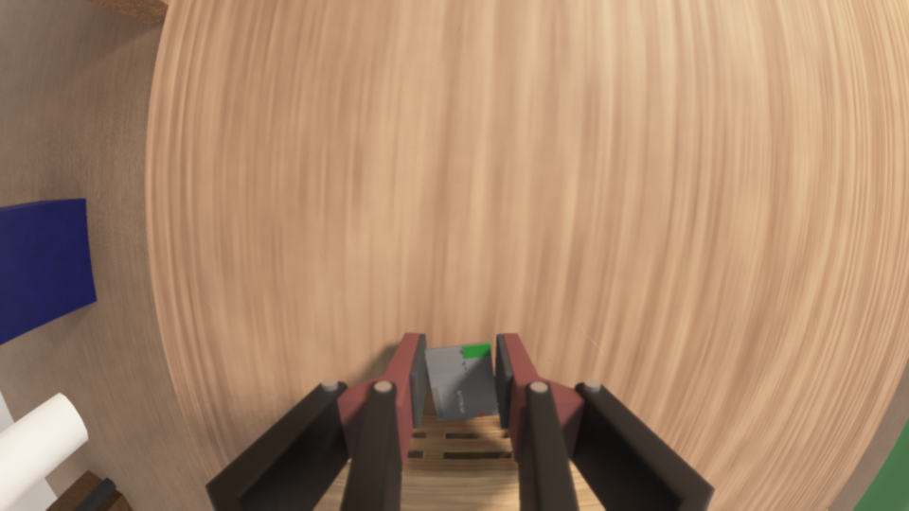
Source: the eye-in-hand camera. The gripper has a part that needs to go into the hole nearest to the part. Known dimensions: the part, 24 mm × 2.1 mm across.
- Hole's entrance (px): (476, 435)
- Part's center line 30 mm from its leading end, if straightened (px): (469, 351)
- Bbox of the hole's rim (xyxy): [445, 431, 508, 438]
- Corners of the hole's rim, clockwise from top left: (445, 431), (507, 431), (508, 437), (445, 438)
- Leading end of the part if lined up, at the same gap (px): (477, 415)
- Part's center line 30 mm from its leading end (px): (457, 351)
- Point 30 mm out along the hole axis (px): (479, 375)

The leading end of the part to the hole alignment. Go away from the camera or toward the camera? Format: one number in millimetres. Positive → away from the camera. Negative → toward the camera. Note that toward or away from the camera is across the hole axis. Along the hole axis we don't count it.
+1

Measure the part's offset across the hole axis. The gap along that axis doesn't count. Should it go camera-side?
No.
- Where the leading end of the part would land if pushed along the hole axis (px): (467, 437)
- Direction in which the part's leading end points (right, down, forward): [0.14, 0.98, 0.16]

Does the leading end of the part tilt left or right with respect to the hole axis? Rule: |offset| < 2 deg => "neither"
Right
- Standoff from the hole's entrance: 11 mm

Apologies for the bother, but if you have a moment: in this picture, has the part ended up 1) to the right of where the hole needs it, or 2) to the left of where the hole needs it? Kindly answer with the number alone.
2

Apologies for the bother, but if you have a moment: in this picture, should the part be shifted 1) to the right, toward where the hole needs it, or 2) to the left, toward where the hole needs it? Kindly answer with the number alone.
1
